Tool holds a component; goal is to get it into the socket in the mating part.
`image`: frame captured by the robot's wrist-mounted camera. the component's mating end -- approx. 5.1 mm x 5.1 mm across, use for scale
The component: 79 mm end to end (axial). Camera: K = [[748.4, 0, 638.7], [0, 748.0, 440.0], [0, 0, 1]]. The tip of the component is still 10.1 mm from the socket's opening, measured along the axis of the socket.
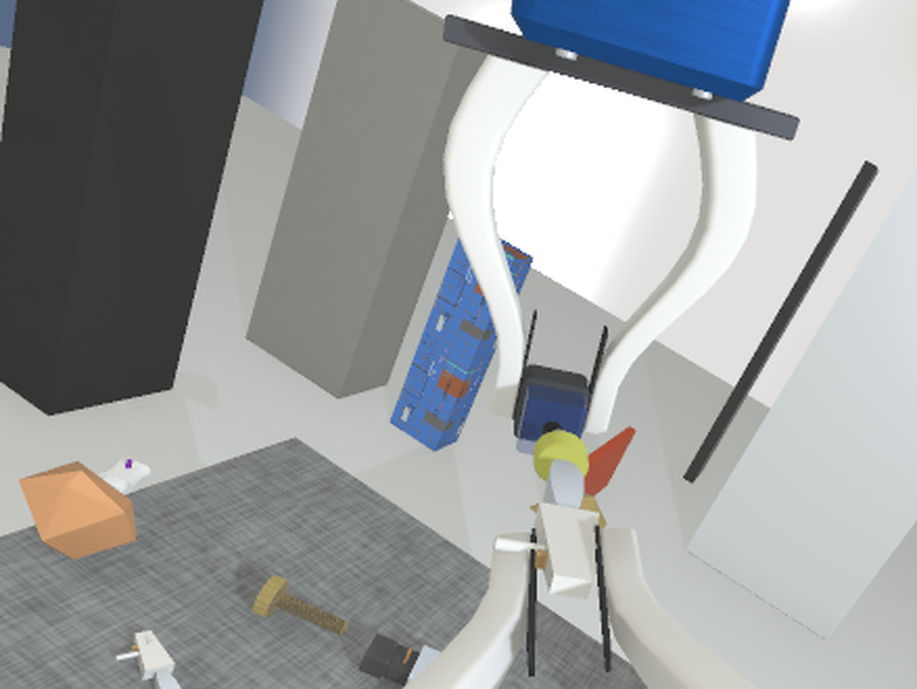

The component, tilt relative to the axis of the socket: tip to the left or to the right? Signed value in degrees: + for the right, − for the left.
-0.6
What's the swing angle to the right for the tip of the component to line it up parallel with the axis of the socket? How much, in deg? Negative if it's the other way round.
0.6
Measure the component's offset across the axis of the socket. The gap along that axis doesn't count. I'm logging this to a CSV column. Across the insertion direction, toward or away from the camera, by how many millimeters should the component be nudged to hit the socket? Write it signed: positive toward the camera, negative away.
-2.3
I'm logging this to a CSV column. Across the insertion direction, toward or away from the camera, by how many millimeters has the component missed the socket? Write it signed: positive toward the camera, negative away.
2.3
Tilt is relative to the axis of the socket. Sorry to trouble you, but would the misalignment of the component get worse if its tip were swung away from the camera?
Yes
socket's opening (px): (551, 431)
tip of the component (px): (559, 437)
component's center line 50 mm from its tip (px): (565, 517)
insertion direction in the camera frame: [-0.11, -0.42, 0.90]
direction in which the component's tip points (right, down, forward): [-0.13, -0.35, 0.93]
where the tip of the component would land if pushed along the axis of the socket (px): (558, 423)
